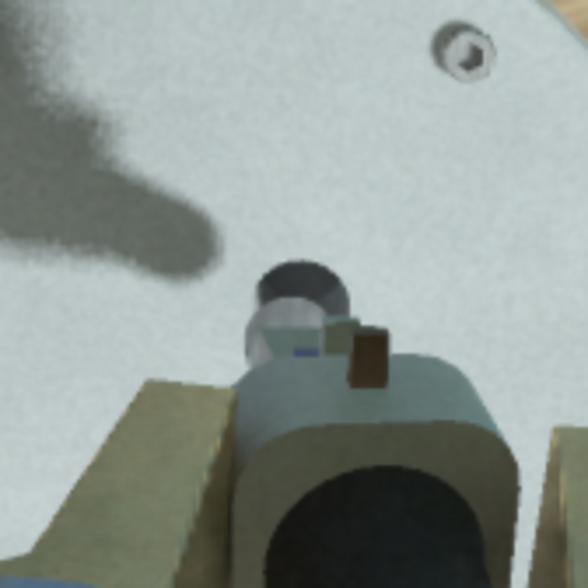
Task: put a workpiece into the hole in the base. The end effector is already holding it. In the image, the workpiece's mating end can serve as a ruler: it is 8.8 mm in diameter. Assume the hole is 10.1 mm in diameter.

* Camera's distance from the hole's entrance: 16.9 cm
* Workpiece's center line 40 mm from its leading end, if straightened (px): [275, 544]
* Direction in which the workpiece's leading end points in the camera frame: [-0.21, -0.48, 0.85]
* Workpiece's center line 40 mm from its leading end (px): [369, 549]
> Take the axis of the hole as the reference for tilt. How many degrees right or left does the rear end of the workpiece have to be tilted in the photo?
9.8° left.
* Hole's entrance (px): [300, 307]
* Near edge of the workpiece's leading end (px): [291, 297]
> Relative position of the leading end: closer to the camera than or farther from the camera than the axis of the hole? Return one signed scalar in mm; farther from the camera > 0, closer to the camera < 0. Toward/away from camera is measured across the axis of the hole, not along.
-1.6
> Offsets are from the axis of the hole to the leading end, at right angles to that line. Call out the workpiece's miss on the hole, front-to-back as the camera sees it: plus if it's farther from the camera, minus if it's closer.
-1.6 mm
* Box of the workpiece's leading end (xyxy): [244, 297, 332, 380]
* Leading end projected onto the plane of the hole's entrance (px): [291, 291]
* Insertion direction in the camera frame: [-0.04, -0.47, 0.88]
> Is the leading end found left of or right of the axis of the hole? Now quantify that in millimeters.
Left, 1.0 mm
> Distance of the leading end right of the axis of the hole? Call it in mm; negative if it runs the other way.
-1.0
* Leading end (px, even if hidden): [288, 339]
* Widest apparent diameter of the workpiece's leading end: 89 px
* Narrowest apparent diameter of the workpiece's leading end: 81 px
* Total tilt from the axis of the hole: 9.8°
